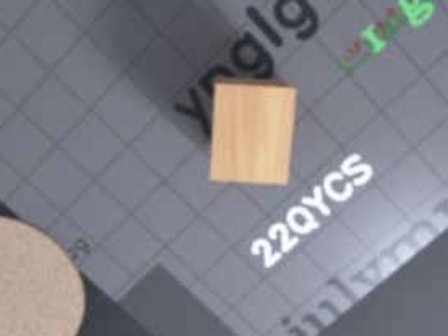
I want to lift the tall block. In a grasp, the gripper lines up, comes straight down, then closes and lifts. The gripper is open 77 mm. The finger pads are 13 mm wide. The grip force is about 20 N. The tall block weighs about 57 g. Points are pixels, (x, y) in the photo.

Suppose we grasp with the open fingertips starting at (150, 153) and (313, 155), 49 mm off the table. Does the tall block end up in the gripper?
Yes.
